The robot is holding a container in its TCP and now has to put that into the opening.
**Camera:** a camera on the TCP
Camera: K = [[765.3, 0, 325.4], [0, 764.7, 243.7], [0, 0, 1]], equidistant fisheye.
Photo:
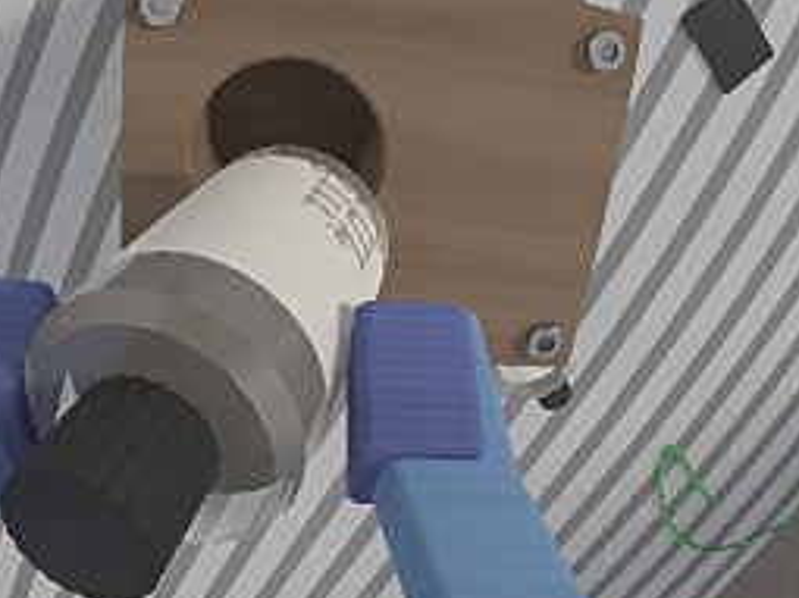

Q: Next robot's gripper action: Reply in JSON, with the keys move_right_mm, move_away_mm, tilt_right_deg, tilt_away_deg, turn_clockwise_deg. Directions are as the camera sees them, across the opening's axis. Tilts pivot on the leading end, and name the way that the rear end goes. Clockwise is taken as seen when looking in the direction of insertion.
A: {"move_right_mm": -2.1, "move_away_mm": -7.6, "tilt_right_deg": 14, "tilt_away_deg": 0, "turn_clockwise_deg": 0}
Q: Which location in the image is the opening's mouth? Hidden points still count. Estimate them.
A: [285, 154]
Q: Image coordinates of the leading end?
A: [295, 235]
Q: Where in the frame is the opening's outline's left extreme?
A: [190, 147]
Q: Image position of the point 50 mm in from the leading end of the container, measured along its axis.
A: [126, 469]
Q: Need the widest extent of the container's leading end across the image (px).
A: 162 px
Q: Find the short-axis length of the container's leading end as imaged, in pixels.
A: 145 px
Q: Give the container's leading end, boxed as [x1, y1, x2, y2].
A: [218, 156, 375, 308]
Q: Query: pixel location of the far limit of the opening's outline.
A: [279, 242]
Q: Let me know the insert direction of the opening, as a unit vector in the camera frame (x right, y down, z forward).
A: [-0.02, -0.39, 0.92]
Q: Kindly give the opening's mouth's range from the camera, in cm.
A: 10.8 cm
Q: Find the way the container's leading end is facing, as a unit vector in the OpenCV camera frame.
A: [0.22, -0.37, 0.90]
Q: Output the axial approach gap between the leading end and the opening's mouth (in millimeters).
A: 11.2 mm
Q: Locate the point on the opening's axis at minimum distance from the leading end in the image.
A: [283, 179]
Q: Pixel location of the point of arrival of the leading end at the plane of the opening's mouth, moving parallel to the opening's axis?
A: [296, 206]
